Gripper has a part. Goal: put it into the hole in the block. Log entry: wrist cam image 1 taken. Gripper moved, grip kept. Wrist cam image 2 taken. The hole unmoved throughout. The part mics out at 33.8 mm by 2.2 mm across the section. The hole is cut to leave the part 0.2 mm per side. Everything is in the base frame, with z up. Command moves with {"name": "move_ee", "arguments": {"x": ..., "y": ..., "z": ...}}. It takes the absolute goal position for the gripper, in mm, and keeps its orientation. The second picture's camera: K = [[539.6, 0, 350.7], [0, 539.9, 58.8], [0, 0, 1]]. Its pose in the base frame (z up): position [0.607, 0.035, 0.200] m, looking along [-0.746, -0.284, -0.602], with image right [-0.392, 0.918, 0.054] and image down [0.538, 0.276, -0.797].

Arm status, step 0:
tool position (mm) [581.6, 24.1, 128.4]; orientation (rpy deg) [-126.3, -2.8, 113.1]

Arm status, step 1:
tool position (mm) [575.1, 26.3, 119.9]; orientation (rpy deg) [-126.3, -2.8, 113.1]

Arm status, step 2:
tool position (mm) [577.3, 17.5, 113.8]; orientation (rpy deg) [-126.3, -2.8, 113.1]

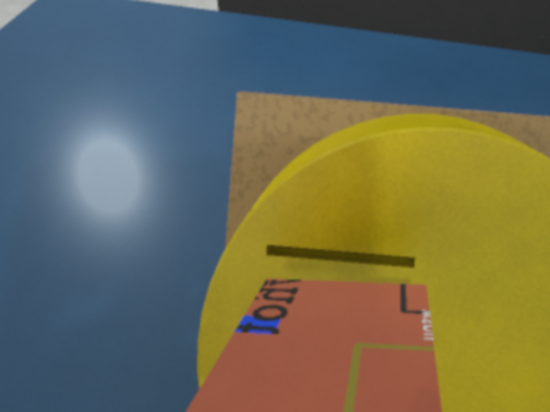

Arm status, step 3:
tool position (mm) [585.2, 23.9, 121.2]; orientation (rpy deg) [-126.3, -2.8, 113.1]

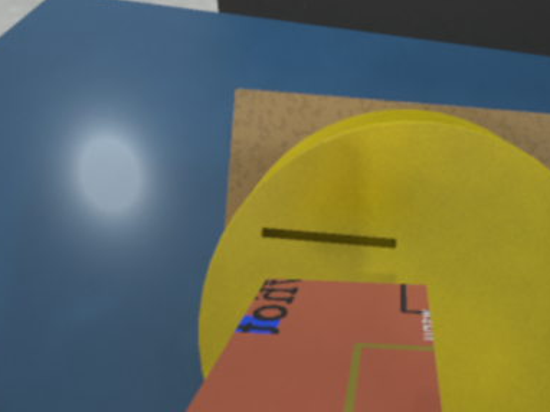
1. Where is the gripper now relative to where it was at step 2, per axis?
[7.9, 6.4, 7.4]
